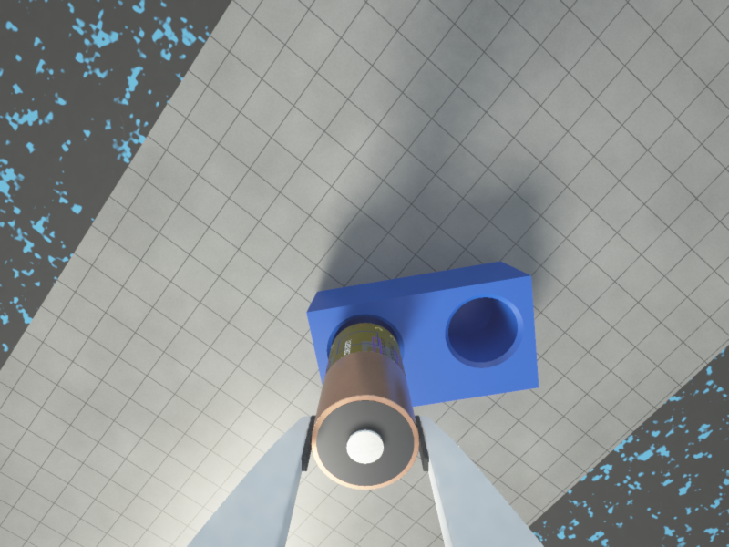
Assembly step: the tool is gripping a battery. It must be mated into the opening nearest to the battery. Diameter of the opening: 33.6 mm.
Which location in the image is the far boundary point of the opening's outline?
[365, 382]
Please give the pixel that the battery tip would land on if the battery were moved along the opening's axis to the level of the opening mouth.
[365, 351]
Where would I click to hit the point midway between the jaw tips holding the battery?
[365, 421]
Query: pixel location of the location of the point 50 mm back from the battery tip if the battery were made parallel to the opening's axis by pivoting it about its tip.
[365, 421]
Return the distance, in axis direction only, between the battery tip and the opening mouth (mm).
4.9 mm
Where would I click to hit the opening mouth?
[365, 351]
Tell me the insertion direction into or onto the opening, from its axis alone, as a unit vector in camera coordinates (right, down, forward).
[0.00, -0.22, 0.98]
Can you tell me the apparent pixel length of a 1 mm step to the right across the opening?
2.1
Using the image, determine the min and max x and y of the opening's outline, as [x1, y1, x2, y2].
[331, 318, 400, 382]
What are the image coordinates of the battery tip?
[365, 355]
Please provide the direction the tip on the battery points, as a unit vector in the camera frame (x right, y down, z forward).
[0.00, -0.22, 0.98]
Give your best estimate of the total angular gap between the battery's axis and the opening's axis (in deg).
0 degrees
